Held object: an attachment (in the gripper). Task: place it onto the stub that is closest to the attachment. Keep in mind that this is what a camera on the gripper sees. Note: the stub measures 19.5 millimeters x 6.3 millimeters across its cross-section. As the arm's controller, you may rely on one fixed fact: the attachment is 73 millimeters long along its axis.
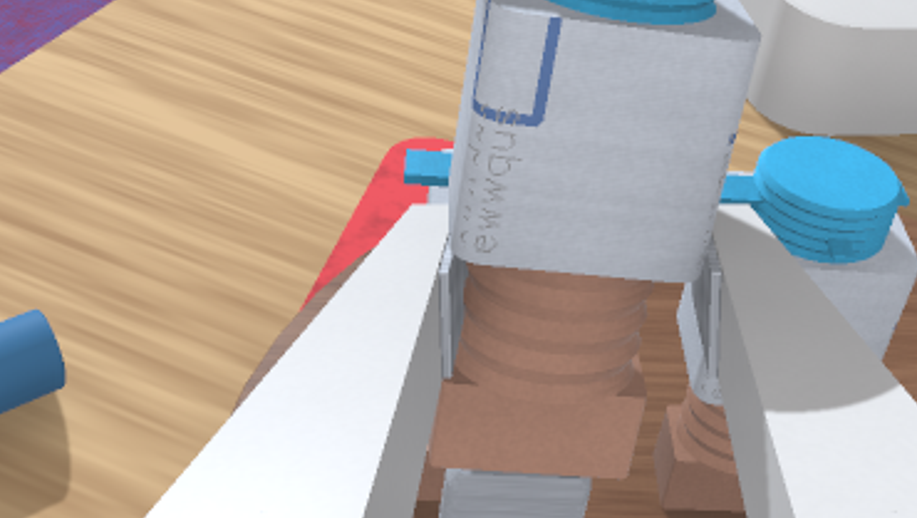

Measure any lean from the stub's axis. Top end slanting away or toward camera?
away

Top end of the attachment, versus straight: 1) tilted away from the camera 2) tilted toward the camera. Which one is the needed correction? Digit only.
2

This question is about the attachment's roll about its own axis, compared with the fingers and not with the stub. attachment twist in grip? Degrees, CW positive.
-6.3°
